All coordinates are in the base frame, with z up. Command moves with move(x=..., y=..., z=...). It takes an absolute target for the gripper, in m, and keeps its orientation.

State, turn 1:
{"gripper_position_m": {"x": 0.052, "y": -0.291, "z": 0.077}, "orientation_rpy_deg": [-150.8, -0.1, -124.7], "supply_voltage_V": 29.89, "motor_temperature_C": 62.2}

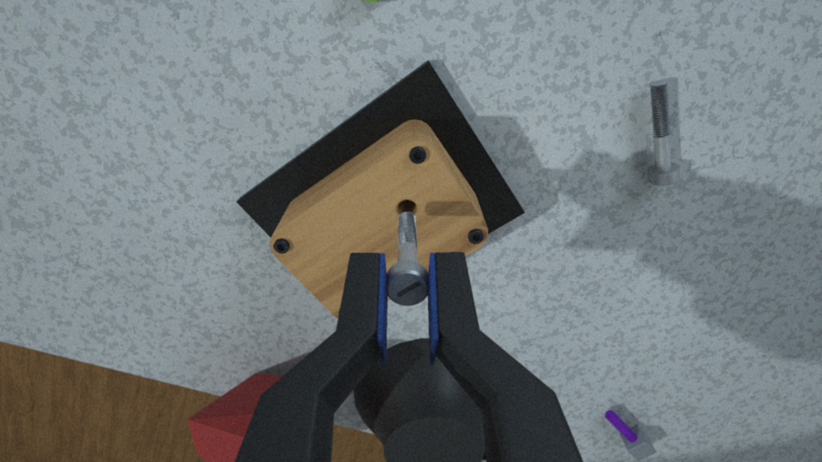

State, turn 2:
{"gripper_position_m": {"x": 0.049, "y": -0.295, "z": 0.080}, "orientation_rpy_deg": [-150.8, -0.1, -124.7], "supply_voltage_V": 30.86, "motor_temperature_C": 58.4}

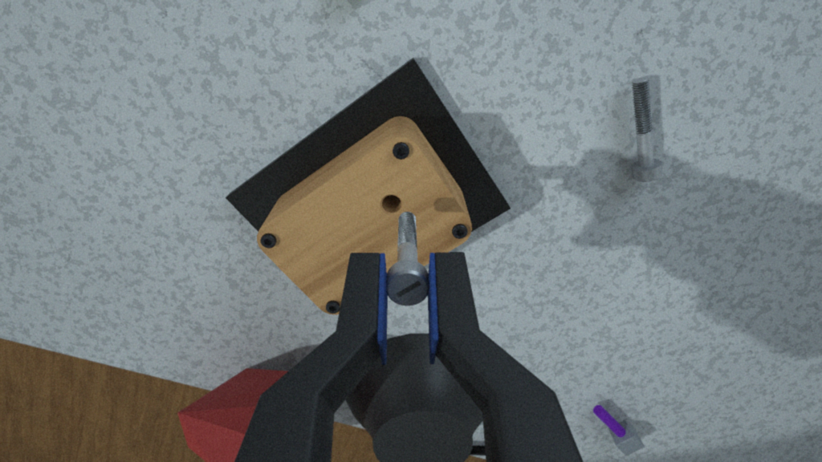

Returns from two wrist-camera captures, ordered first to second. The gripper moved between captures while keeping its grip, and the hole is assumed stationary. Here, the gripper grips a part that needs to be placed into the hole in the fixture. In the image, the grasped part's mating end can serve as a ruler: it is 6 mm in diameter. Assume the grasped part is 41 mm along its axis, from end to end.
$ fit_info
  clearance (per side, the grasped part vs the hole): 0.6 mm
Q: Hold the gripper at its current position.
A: move(x=0.049, y=-0.295, z=0.080)

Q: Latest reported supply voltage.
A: 30.86 V
